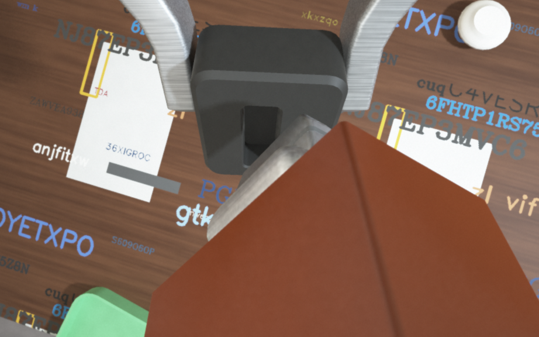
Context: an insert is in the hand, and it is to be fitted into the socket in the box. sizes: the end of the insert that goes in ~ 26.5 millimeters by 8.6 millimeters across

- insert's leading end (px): (282, 153)
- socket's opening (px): (260, 141)
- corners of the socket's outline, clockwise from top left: (242, 106), (281, 108), (273, 168), (243, 167)
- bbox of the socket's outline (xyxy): [242, 106, 281, 168]
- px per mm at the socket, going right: 3.8
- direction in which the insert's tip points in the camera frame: [-0.03, -0.74, 0.67]
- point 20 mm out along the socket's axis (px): (257, 211)
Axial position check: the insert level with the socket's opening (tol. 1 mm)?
no
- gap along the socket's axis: 11 mm
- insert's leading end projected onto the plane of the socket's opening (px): (282, 113)
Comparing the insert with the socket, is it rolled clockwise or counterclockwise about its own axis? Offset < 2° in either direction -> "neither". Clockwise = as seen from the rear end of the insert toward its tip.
clockwise
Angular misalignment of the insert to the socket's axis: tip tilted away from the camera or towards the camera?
away
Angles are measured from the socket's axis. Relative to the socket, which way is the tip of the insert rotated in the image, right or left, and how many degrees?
Left, 2.5 degrees
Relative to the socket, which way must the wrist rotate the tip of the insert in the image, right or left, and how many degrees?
Right, 2.5 degrees
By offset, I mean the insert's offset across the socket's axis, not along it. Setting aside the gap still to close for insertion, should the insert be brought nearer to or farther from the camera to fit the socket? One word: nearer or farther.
farther
